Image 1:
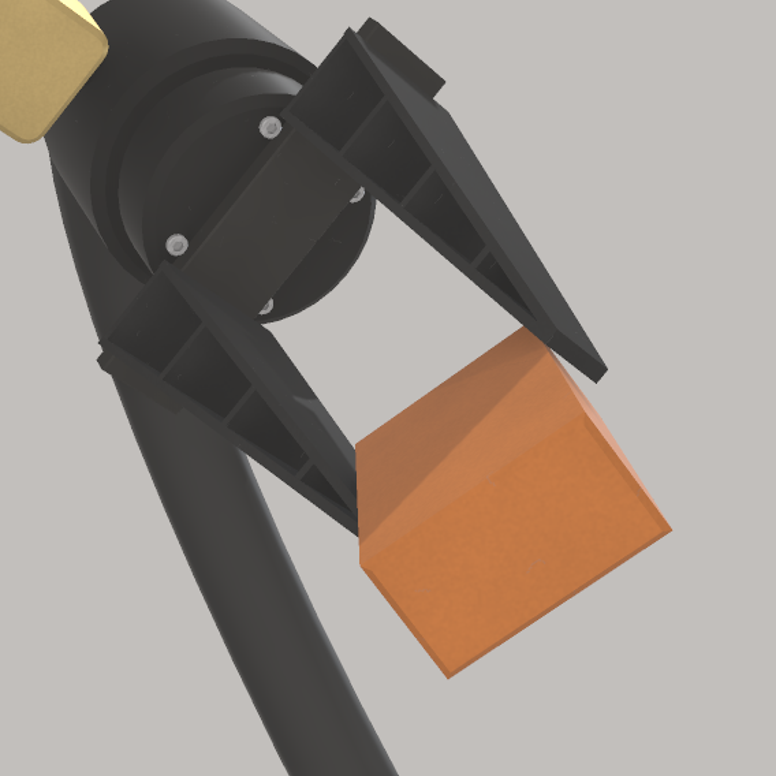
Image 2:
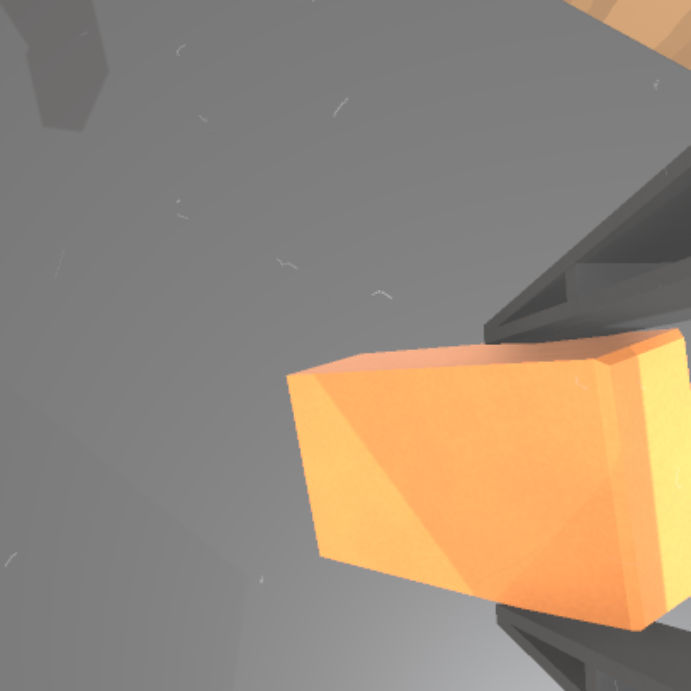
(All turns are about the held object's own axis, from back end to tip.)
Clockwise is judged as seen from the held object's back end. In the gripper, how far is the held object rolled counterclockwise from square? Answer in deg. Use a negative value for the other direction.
14
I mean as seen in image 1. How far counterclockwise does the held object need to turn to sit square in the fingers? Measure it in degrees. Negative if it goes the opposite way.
14
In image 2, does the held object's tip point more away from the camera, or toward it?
away
